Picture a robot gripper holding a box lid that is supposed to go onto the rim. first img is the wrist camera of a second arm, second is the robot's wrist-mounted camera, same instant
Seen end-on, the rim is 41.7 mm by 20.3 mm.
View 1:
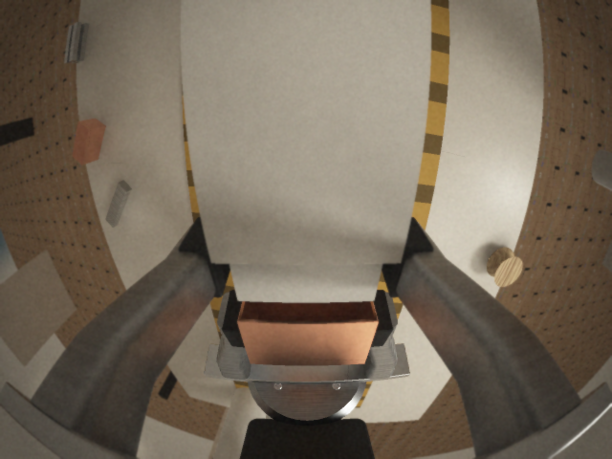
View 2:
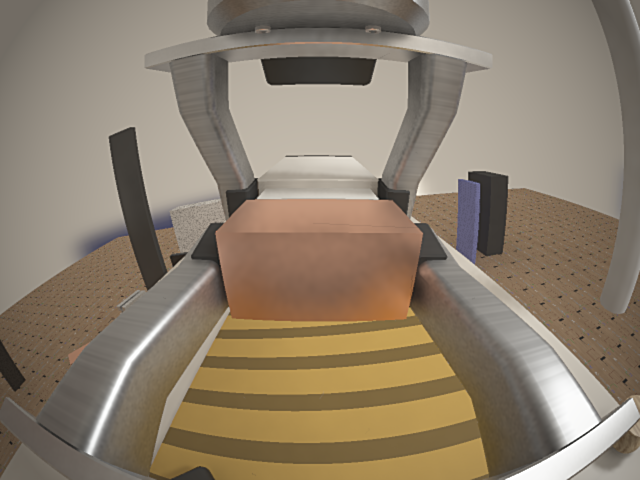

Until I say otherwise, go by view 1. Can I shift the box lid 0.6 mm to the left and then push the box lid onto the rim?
Yes. It's already straight, so go ahead.
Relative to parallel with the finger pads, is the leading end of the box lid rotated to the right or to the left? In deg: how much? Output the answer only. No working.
0°
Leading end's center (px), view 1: (307,296)
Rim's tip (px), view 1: (306,280)
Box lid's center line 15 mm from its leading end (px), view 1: (307,323)
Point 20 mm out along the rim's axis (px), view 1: (306,319)
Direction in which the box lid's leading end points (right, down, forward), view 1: [0.00, -0.86, -0.50]
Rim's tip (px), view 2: (317,226)
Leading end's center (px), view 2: (319,235)
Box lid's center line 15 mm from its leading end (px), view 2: (319,256)
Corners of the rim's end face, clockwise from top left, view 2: (256,199), (378,199), (374,252), (261,252)
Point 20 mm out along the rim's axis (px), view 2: (316,252)
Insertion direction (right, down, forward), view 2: [0.00, -0.40, 0.92]
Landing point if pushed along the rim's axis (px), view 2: (319,226)
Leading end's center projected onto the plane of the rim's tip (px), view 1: (307,280)
